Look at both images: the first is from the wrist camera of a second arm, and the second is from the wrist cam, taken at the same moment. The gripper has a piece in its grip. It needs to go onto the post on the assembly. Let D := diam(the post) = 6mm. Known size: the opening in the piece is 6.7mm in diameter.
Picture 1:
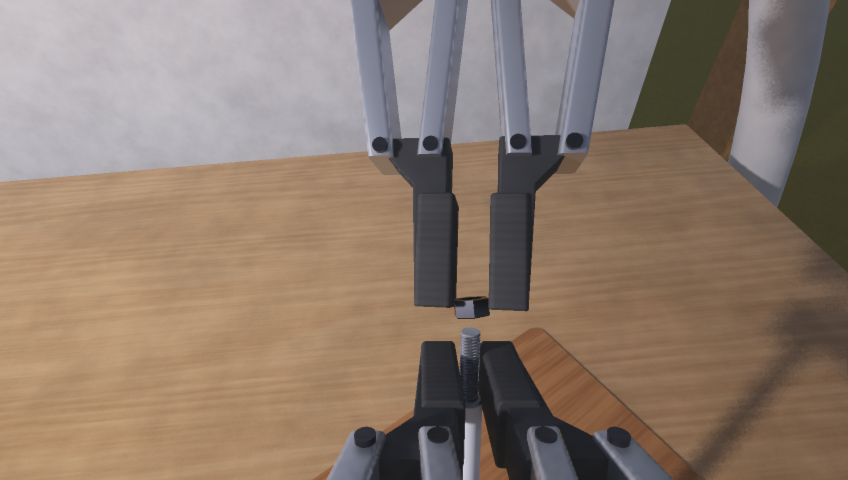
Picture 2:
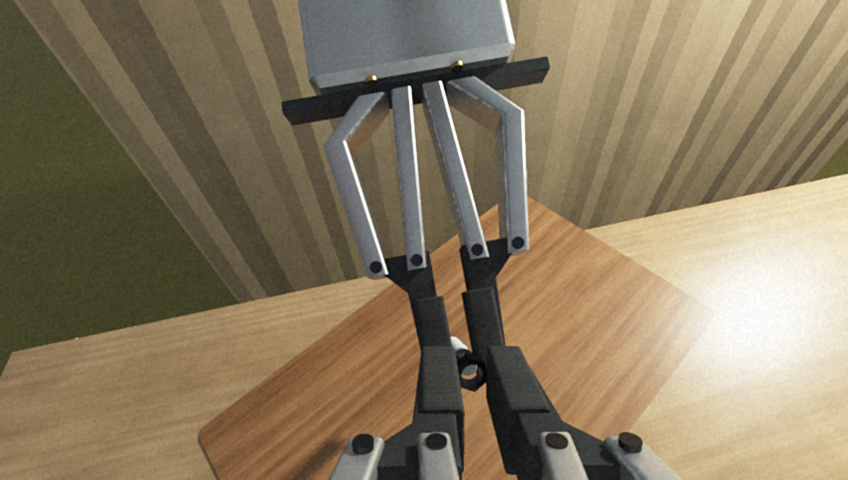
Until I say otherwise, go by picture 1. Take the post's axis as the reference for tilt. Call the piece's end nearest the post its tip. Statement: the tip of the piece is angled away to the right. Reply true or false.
true
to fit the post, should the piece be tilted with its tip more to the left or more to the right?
left
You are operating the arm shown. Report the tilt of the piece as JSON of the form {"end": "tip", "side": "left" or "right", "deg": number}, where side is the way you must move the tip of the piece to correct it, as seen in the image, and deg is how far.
{"end": "tip", "side": "left", "deg": 7}
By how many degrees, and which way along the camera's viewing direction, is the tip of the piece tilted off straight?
16° toward the camera
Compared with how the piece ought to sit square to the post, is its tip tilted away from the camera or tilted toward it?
Toward it
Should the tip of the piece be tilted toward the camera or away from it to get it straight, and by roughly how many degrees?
Away from the camera, 16°
